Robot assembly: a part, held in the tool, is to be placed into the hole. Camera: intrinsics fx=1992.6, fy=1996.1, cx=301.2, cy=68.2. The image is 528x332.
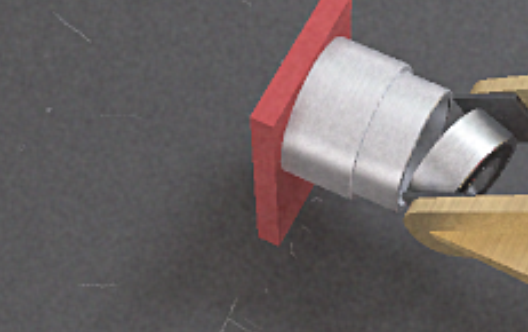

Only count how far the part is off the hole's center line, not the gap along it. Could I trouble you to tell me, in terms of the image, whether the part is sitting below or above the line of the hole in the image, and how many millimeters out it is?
Above, 1.6 mm

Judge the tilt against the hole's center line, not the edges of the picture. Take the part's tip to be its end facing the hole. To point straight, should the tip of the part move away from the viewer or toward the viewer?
toward

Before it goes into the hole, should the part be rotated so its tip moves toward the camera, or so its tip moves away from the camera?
It should be rotated so its tip moves toward the camera.

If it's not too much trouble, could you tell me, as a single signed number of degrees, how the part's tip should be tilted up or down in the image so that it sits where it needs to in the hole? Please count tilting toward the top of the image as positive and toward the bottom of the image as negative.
-16°

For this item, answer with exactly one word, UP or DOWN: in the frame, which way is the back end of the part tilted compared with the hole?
DOWN

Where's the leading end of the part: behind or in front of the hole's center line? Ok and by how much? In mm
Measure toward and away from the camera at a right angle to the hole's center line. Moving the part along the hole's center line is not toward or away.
Can't tell exactly from this view: probably between 7.0 mm in front and 8.0 mm behind. I'd look again from closer, or from another side.

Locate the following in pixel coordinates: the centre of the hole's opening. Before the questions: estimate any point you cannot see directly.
[424, 151]

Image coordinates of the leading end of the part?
[445, 154]

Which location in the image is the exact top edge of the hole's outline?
[447, 98]

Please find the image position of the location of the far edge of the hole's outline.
[434, 155]

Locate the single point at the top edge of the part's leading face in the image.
[481, 108]

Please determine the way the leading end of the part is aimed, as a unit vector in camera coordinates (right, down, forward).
[-0.73, -0.61, 0.31]

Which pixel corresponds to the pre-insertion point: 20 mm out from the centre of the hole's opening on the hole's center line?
[492, 181]

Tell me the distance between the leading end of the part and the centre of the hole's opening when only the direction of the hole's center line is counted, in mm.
5.9

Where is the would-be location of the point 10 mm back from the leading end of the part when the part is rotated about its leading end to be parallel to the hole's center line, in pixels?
[479, 168]

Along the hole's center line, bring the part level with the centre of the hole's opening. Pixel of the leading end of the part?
[425, 145]
